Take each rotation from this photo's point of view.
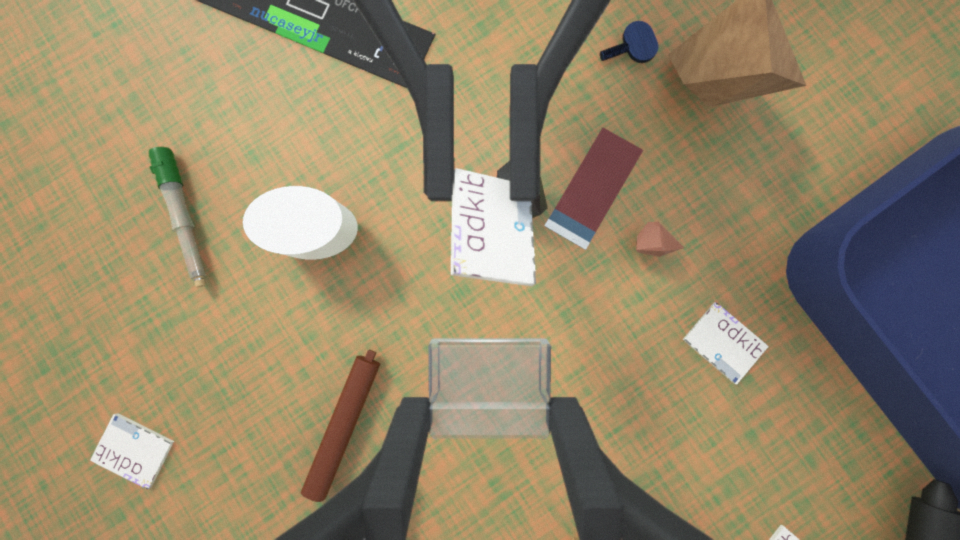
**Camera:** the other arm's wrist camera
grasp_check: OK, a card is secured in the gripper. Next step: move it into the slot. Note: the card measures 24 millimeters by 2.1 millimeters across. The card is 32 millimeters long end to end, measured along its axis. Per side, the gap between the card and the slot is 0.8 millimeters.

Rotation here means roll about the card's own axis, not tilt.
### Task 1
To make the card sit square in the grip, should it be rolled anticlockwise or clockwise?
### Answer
anticlockwise
